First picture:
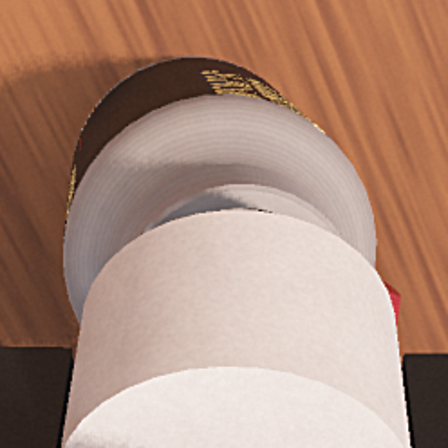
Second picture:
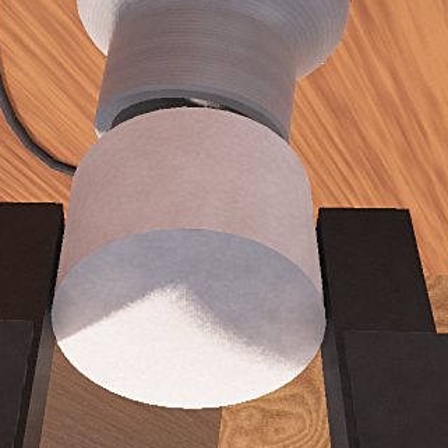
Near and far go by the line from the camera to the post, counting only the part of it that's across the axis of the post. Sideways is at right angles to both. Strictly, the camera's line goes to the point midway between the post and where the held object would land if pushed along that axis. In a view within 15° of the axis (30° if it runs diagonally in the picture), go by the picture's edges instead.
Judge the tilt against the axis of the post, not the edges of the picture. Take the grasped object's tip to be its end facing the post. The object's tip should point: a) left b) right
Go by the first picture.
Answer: a

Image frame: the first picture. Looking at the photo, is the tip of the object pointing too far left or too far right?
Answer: It's pointing too far right.

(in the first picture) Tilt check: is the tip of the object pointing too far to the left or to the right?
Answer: right

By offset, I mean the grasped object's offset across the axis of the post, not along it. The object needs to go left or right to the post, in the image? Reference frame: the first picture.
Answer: Right

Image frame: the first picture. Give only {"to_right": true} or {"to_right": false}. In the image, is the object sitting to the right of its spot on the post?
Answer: {"to_right": false}

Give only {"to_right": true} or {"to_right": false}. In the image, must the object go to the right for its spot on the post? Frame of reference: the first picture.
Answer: {"to_right": true}

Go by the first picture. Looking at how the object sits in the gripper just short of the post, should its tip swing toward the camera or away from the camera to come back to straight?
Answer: Its tip should swing 20° away from the camera.
